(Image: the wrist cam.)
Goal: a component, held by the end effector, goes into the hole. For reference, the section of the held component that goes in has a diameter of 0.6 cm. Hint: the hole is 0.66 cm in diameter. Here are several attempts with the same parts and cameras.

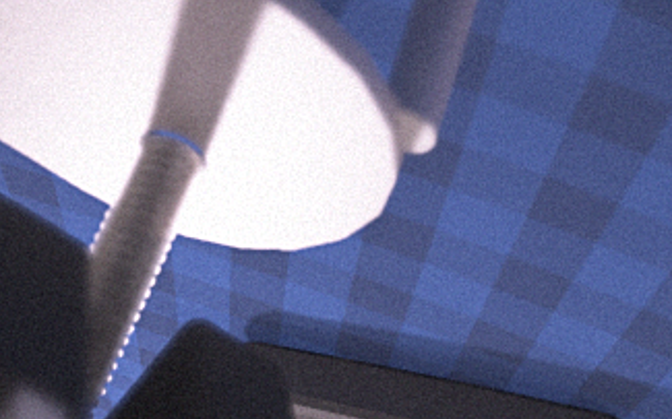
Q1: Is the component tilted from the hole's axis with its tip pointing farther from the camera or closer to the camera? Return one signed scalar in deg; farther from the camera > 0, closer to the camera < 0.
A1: 0
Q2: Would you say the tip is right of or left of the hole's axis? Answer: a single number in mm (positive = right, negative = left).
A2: 0
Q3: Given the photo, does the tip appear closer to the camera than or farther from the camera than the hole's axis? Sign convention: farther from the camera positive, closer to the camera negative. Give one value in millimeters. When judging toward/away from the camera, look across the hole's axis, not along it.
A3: 0
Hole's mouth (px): (173, 153)

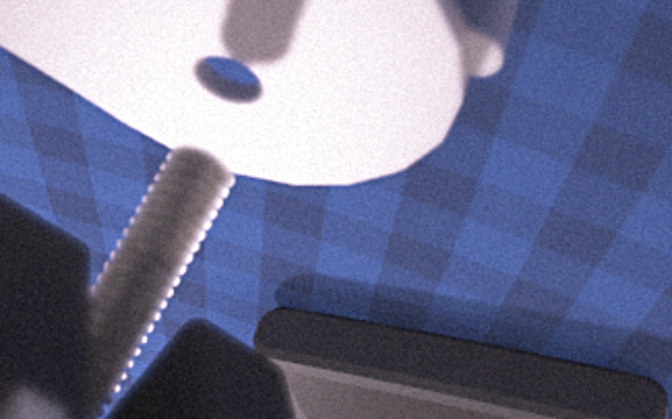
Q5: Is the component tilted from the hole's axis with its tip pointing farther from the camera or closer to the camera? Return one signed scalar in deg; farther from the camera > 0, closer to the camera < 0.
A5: -4
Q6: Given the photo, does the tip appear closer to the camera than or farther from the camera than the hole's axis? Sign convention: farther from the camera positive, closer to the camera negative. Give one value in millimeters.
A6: 4
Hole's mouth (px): (228, 80)

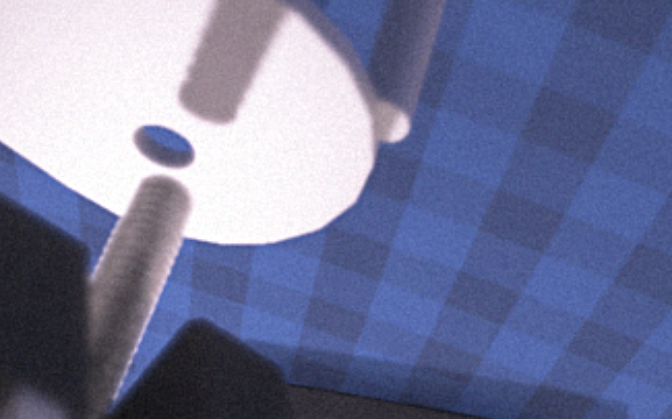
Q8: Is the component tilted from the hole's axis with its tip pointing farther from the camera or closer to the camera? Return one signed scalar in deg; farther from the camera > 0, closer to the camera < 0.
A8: 9
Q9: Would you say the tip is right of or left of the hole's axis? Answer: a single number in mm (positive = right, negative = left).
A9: 2
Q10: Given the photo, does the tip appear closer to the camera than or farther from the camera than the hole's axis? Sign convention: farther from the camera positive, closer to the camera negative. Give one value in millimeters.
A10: 0
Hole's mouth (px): (163, 147)

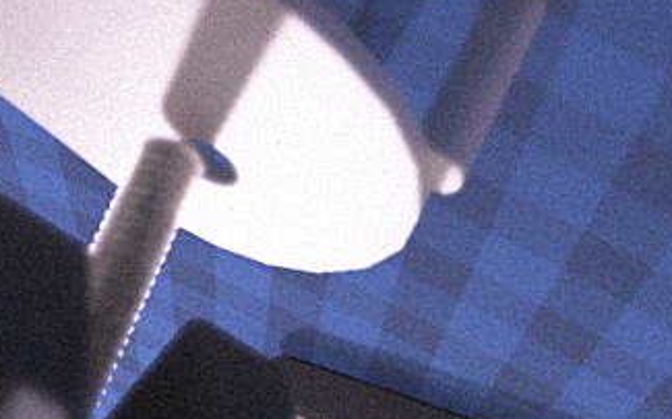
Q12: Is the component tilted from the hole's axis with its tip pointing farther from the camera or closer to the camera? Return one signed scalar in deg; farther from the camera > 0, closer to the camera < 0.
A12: 2
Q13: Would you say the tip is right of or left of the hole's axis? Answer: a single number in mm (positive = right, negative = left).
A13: -3
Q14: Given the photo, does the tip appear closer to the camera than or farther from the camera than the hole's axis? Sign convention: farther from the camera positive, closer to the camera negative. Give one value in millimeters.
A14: -1
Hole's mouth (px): (207, 163)
